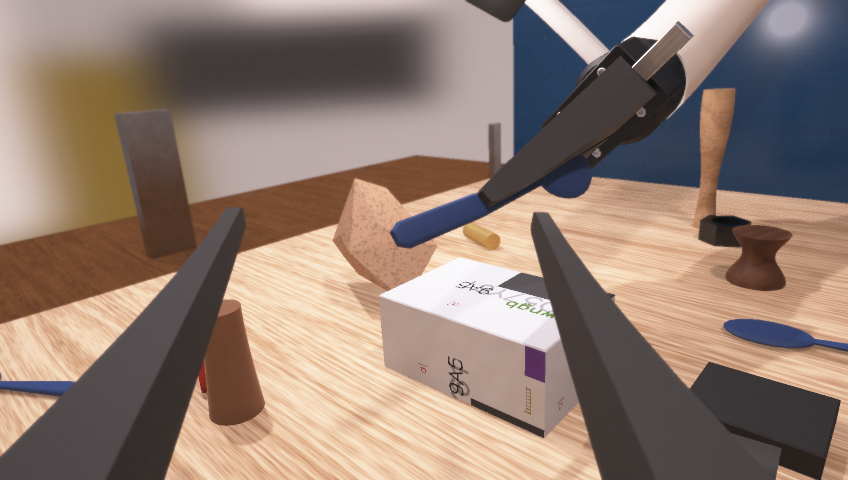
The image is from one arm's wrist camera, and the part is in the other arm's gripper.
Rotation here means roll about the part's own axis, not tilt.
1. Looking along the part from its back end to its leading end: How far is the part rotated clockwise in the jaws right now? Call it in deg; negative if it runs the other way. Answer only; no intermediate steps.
-7
